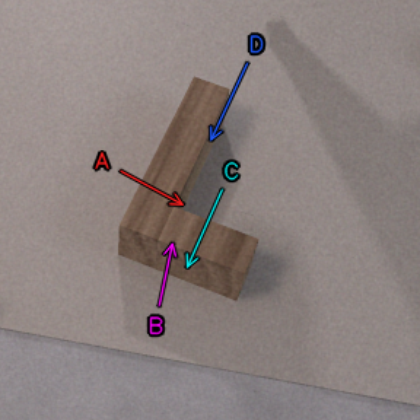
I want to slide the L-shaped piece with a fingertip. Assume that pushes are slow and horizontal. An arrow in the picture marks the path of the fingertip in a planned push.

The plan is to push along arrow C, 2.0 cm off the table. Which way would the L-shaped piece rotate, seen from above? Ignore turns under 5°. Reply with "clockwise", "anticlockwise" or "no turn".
clockwise
